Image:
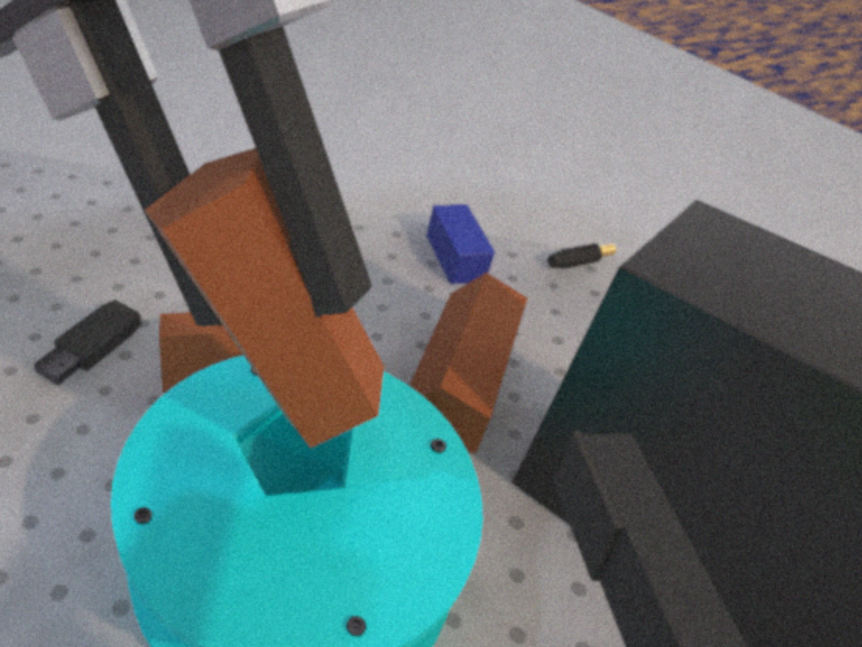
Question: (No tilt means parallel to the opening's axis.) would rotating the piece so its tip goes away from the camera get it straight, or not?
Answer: yes
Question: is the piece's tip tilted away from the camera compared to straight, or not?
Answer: no
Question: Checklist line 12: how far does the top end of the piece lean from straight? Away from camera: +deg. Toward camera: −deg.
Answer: 6.4°
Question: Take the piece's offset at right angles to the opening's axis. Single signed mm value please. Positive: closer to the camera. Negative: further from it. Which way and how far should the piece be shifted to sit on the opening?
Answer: 4.4
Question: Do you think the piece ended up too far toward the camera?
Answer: No
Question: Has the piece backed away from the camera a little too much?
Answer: Yes
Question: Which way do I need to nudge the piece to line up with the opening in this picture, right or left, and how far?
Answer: Left, 9.5 mm
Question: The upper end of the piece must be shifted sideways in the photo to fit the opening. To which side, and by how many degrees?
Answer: Right, 31.2°
